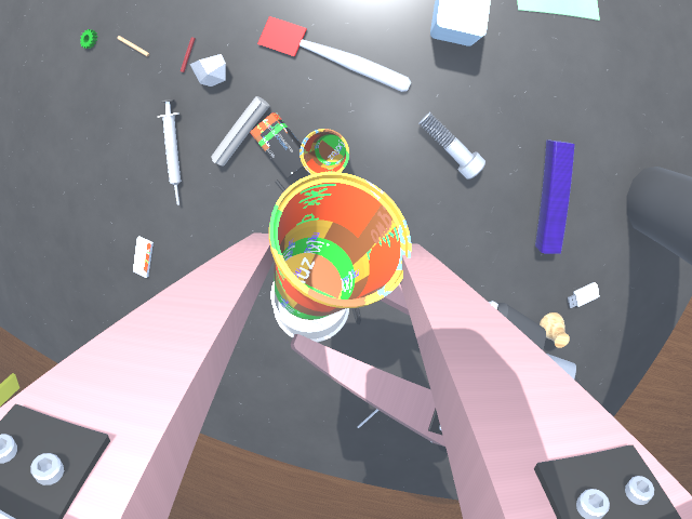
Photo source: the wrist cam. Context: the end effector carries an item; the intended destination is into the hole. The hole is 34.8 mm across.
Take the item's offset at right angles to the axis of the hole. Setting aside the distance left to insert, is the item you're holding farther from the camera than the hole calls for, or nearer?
Nearer
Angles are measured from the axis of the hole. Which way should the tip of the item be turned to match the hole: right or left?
Right
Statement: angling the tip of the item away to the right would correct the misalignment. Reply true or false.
true
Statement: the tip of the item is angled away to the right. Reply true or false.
false
